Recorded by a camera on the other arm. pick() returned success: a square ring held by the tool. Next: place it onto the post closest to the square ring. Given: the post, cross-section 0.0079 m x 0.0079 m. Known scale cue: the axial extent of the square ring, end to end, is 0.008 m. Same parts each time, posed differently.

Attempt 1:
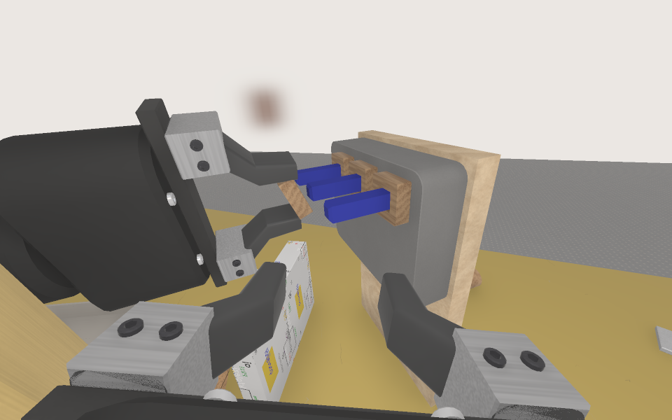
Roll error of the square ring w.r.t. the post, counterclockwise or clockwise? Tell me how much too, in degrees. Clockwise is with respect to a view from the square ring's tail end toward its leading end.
7.4° counterclockwise

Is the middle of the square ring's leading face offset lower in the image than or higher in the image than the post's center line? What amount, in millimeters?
1.6 mm higher

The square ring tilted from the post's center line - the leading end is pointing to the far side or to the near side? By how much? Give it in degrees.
9.1° to the near side
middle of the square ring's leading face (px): (299, 191)
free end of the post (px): (308, 192)
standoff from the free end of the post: 4.4 mm

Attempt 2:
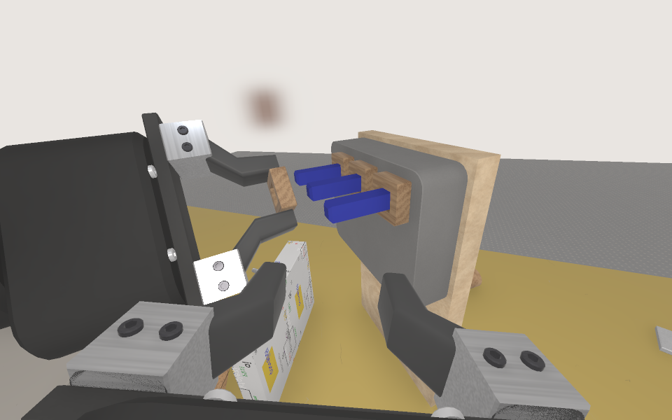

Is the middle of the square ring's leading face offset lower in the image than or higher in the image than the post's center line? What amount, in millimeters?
2.4 mm higher

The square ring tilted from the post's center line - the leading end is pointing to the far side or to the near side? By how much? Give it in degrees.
3.3° to the far side
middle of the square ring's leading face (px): (288, 191)
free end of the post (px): (308, 192)
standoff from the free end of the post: 10.2 mm

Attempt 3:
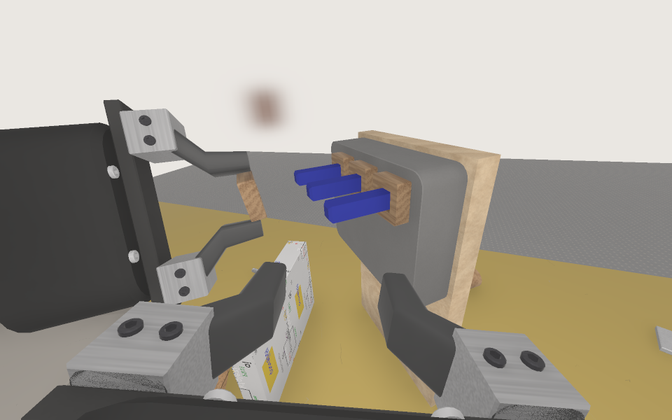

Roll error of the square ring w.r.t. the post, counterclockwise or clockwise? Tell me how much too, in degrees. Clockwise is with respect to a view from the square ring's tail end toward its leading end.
1.7° counterclockwise

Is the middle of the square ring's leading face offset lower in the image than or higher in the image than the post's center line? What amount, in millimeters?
4.5 mm higher

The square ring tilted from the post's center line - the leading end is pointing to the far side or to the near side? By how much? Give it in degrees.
3.5° to the near side
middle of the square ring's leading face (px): (259, 193)
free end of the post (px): (308, 192)
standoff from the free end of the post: 24.1 mm

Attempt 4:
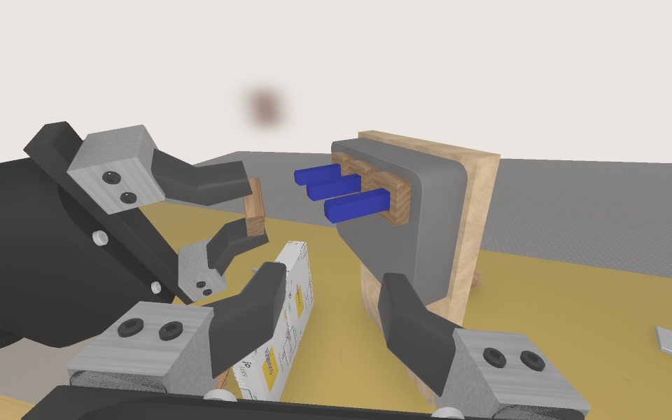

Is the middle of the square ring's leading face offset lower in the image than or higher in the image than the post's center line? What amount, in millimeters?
2.5 mm lower

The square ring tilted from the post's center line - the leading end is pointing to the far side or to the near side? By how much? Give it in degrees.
2.3° to the far side
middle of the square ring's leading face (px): (261, 207)
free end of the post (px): (308, 192)
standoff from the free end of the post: 24.8 mm

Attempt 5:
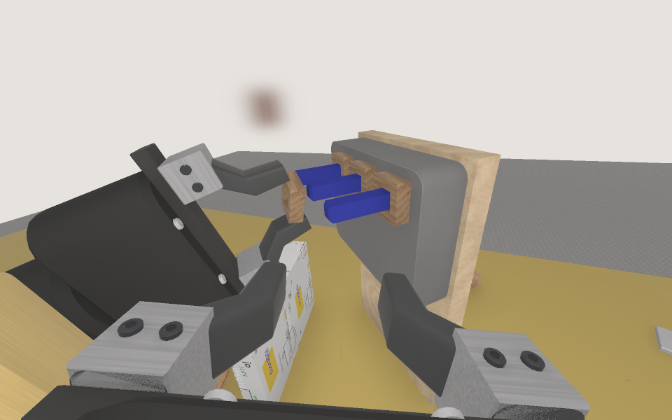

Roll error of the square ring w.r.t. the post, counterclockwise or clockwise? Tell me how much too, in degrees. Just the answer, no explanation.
13.1° clockwise

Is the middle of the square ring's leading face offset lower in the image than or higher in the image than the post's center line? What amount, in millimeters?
1.2 mm lower

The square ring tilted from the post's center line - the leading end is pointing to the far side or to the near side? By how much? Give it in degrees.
2.5° to the far side
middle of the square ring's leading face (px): (299, 196)
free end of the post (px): (308, 192)
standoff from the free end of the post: 4.1 mm

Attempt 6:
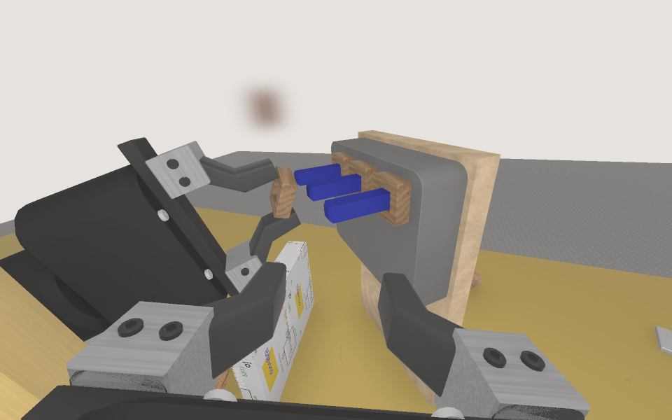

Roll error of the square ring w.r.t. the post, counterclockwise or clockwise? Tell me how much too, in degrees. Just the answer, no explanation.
12.0° clockwise

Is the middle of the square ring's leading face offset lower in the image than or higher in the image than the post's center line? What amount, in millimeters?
1.7 mm higher

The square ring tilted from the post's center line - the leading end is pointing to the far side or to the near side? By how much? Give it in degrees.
7.4° to the far side
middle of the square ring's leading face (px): (289, 192)
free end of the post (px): (308, 192)
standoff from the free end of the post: 8.8 mm

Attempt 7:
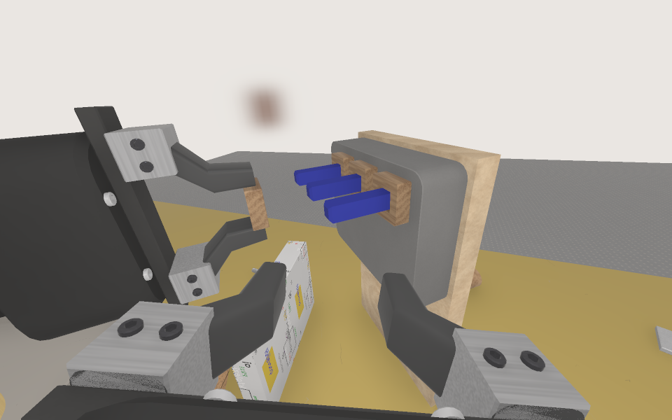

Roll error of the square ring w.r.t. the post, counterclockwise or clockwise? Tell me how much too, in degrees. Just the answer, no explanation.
0.0°

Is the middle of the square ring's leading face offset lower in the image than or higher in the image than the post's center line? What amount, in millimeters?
0.0 mm

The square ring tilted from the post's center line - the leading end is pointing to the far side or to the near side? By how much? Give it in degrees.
0.0°
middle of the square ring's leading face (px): (263, 201)
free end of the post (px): (308, 192)
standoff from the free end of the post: 23.3 mm

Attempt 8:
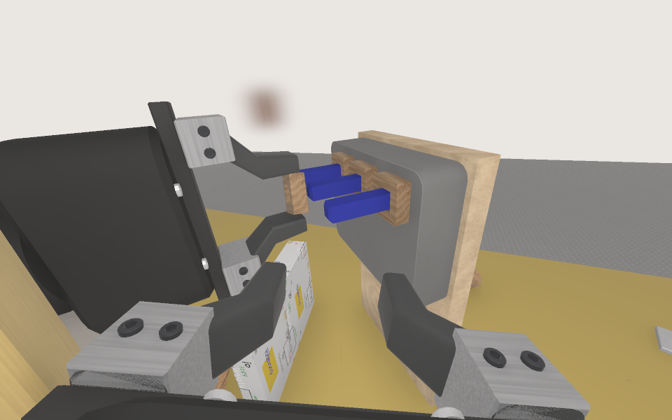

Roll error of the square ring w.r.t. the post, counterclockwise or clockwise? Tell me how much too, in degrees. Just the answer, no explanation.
19.2° counterclockwise

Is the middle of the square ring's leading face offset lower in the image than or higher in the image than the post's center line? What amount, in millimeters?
0.5 mm higher

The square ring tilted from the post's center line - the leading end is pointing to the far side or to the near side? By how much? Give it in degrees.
1.7° to the far side
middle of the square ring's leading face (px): (301, 192)
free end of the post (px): (308, 192)
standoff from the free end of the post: 2.9 mm
